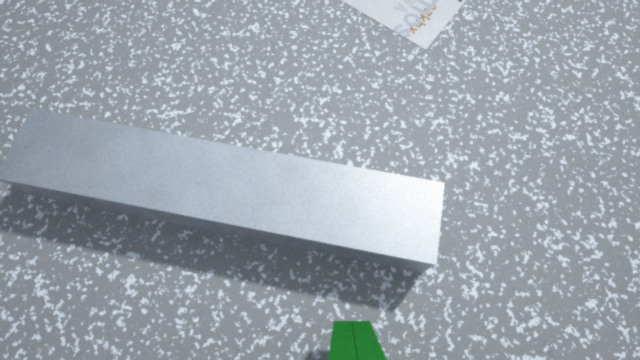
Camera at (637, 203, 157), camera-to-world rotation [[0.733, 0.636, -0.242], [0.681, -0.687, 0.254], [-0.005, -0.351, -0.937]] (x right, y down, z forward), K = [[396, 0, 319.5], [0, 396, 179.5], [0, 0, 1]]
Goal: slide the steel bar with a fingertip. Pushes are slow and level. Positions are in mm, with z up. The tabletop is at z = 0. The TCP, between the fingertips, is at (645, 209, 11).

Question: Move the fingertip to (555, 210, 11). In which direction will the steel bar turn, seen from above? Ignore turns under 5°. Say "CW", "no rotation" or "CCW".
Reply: no rotation
